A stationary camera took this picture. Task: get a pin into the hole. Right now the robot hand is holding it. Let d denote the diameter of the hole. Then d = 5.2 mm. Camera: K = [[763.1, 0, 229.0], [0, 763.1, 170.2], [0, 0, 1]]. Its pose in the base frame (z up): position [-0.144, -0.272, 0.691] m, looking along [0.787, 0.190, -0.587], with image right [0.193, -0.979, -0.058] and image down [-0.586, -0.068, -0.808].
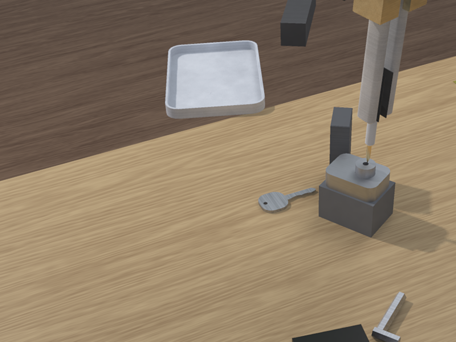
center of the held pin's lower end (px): (367, 162)
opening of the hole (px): (365, 163)
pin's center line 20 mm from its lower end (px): (369, 143)
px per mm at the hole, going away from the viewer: 0.7
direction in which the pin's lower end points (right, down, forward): [0.01, 0.80, 0.60]
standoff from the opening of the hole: 0 mm
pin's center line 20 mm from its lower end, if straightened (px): (368, 143)
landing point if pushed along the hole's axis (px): (367, 162)
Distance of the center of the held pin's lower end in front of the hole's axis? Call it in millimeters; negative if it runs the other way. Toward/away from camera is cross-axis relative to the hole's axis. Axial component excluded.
-2
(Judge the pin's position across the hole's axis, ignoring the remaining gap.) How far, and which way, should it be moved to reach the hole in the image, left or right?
1 mm left
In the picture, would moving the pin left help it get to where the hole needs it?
Yes
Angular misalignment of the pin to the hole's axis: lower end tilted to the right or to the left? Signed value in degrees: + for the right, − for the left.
-3
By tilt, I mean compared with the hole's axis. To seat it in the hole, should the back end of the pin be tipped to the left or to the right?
left
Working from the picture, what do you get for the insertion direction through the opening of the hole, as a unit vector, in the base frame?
[0.00, 0.00, -1.00]
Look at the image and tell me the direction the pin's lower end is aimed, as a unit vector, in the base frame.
[0.01, 0.05, -1.00]
